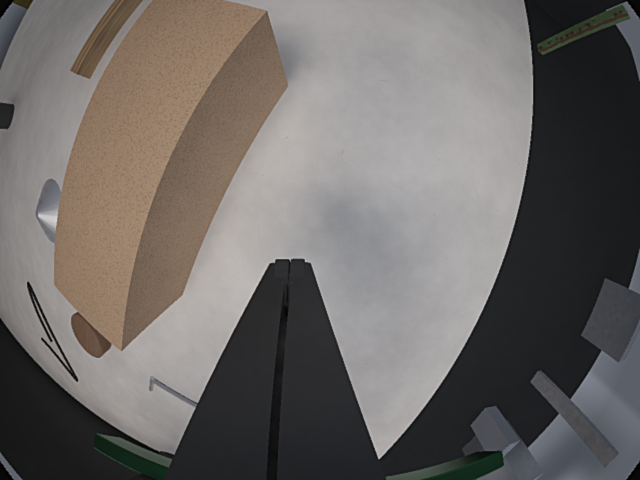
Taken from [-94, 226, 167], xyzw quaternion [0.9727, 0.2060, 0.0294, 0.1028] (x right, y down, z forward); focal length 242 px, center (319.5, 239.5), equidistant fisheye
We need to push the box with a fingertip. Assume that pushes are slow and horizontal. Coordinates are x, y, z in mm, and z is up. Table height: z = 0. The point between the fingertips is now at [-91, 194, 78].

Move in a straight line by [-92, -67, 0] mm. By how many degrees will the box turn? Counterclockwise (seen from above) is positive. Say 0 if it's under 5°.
-14

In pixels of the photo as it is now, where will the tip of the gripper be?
[105, 301]

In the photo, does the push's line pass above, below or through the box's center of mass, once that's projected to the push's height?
Below it

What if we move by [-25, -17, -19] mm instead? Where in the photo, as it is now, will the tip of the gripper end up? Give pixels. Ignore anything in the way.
[236, 265]

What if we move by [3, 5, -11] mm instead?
[305, 253]
